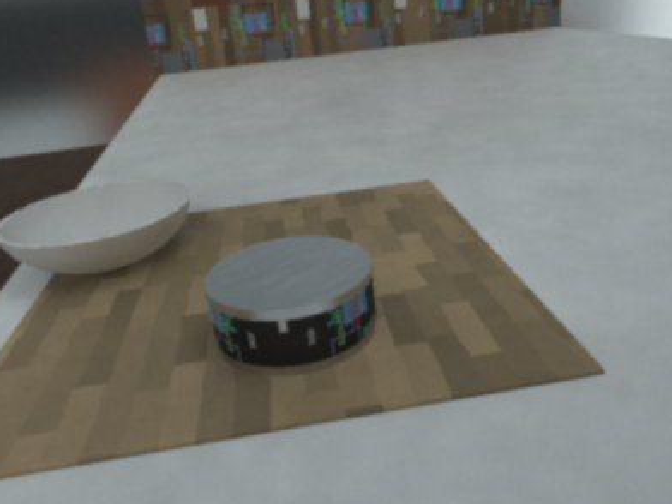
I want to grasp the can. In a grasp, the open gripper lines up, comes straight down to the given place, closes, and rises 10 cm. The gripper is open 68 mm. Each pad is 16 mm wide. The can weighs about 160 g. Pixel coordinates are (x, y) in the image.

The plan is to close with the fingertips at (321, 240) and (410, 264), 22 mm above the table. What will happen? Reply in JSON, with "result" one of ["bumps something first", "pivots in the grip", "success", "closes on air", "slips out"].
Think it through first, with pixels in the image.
Way in: clear.
Between the pads: nothing. They close 6 mm to the side of it.
Answer: {"result": "closes on air"}
